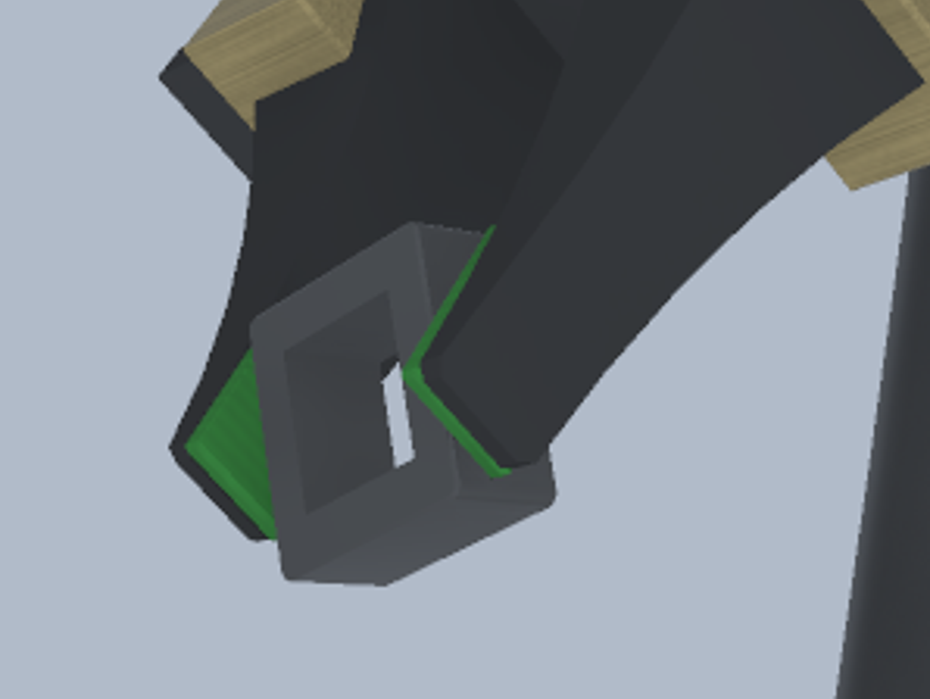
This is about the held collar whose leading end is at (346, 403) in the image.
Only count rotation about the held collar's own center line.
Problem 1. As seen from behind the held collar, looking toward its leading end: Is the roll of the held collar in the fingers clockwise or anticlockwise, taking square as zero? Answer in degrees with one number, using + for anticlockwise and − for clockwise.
-7

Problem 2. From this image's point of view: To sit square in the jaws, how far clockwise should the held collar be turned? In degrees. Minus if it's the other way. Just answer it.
7

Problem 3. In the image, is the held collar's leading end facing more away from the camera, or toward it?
toward

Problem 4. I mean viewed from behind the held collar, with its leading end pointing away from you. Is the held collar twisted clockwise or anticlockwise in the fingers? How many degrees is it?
7 degrees clockwise
